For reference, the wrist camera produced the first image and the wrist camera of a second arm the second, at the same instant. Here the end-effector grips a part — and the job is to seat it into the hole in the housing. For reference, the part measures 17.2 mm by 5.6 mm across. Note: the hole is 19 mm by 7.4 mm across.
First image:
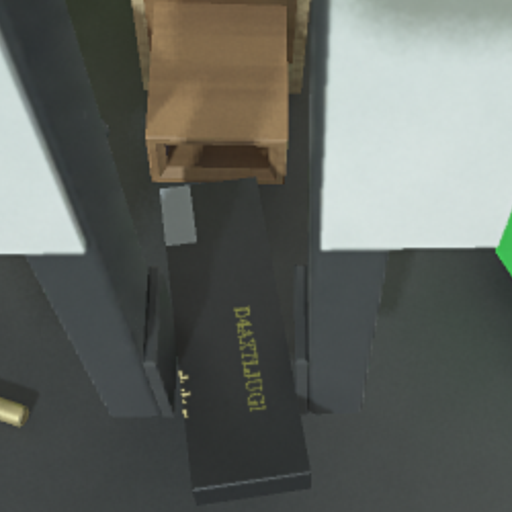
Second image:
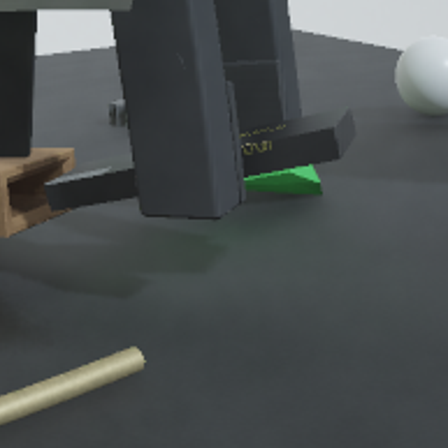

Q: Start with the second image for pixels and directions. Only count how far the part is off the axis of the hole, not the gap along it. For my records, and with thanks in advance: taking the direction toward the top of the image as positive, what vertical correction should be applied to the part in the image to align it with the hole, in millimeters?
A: -1.0 mm
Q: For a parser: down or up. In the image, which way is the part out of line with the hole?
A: up
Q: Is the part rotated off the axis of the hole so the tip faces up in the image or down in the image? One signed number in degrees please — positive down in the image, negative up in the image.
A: 11
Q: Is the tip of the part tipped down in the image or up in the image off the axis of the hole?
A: down
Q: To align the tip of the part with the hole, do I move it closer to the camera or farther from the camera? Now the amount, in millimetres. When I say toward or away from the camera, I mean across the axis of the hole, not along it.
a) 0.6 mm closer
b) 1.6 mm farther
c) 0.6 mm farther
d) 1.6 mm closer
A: b
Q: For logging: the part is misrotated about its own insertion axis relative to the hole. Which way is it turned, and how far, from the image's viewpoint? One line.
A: counterclockwise 4 degrees
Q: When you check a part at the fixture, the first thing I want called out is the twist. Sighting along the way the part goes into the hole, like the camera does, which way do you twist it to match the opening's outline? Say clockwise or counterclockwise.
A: clockwise
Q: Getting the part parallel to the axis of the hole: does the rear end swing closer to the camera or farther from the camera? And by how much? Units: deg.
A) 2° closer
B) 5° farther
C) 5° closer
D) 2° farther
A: C
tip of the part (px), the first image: [209, 192]
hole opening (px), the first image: [217, 162]
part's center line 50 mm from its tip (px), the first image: [245, 436]
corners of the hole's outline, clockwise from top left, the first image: [164, 149], [269, 151], [268, 175], [167, 173]
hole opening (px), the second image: [43, 190]
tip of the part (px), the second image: [67, 186]
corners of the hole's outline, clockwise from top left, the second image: [12, 184], [67, 164], [71, 196], [16, 218]
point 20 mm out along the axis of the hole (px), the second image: [121, 193]
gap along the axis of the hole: 7.6 mm
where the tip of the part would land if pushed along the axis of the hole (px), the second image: [38, 185]
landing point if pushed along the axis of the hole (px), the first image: [210, 157]
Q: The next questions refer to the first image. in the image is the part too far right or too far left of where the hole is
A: too far left
